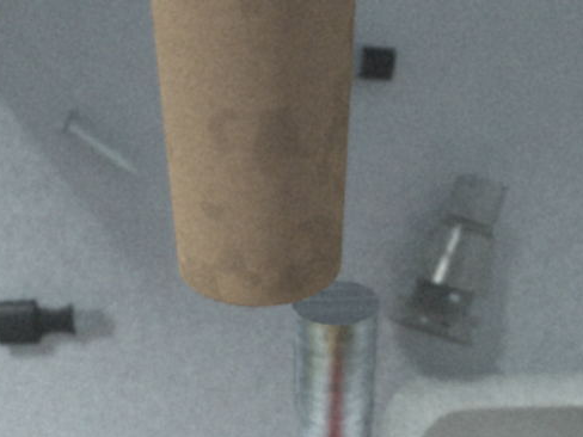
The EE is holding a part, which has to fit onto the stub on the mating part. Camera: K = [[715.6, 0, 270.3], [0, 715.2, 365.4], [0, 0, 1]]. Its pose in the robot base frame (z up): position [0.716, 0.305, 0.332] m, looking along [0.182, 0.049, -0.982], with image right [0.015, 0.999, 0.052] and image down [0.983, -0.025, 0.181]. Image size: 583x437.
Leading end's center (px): [260, 264]
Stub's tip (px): [335, 301]
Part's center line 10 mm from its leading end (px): [257, 139]
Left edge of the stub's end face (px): [291, 302]
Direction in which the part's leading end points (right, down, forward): [0.01, 0.79, 0.61]
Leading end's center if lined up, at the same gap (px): [336, 230]
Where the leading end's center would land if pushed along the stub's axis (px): [264, 339]

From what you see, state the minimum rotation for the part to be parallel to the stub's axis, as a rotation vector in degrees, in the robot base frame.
[1, -2, 1]

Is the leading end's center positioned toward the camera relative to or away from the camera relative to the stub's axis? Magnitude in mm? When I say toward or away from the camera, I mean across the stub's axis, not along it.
5.8 mm toward

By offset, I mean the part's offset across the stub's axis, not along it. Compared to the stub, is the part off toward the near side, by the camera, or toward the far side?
Toward the near side, 5.8 mm.

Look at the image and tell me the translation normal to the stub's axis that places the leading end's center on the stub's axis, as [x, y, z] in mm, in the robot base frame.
[-2.6, 6.7, -4.7]

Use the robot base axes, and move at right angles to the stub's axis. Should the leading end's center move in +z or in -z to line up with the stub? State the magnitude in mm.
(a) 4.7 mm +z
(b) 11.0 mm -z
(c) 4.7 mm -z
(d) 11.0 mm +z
c

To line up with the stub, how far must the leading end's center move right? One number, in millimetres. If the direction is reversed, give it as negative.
6.2

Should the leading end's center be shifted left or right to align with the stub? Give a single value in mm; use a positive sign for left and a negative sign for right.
-6.2

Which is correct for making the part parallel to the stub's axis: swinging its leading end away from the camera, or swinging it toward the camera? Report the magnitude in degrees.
1.8° toward
